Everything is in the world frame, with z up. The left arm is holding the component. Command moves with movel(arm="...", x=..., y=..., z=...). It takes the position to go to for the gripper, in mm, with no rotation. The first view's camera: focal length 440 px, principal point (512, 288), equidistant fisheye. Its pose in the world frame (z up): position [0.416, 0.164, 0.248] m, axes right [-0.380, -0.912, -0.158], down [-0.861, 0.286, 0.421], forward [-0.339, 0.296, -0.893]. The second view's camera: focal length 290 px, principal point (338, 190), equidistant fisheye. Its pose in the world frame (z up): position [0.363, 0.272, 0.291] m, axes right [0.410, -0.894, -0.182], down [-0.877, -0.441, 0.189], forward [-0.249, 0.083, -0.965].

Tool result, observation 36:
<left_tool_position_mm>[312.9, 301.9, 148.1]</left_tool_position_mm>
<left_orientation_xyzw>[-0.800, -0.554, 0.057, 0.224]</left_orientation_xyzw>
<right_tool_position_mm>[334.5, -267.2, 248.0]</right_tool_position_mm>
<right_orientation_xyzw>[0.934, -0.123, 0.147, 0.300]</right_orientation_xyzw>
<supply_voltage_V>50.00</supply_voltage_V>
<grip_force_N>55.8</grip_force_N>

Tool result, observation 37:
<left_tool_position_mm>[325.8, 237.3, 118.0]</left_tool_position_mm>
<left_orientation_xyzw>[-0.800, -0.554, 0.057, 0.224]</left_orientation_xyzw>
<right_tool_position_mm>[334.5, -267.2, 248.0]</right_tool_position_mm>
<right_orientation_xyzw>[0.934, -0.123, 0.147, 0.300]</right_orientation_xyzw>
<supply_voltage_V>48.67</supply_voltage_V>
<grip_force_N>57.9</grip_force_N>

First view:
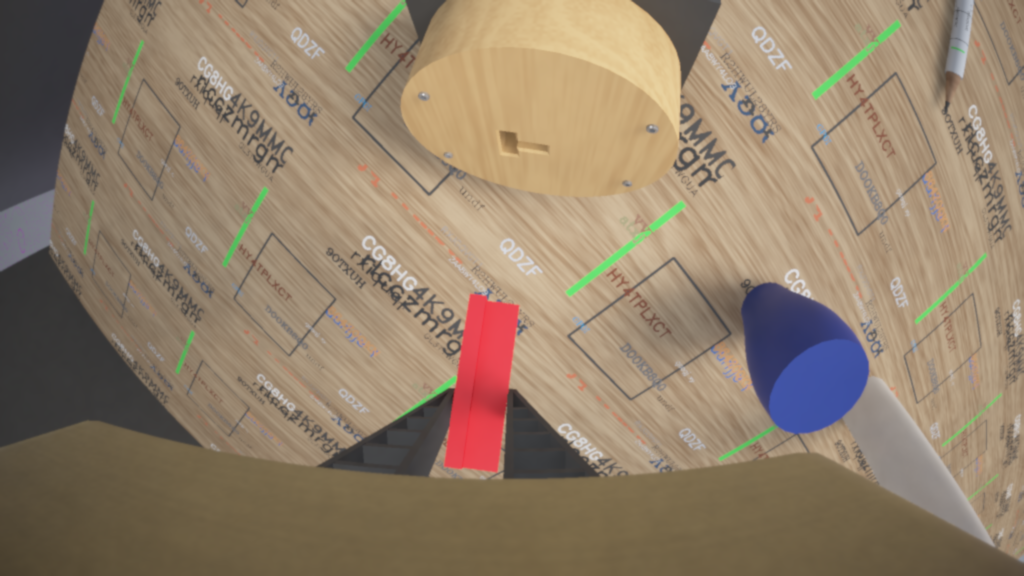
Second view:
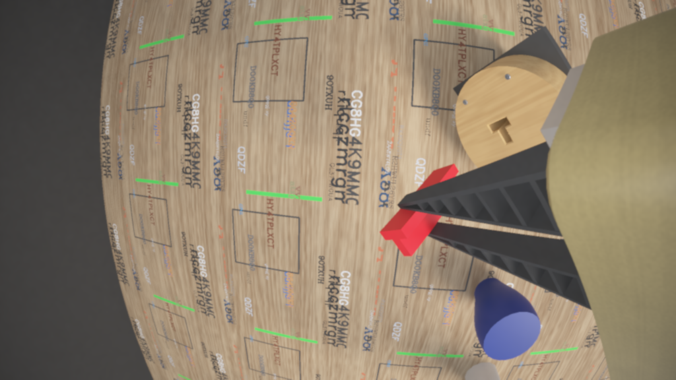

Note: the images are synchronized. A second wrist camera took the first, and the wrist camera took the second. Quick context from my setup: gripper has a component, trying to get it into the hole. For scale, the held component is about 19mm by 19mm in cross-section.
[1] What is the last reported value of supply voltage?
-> 48.67 V
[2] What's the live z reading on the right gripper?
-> 248.0 mm
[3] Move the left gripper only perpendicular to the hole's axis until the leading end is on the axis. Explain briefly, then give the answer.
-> Now at [325.8, 237.3, 118.0]
Move by [6.2, -3.5, 9.9]
x: 325.8 + 6.2 = 332.0
y: 237.3 - 3.5 = 233.8
z: 118.0 + 9.9 = 127.9
Final answer: movel(arm="left", x=332.0, y=233.8, z=127.9)
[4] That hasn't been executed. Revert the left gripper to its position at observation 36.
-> movel(arm="left", x=312.9, y=301.9, z=148.1)
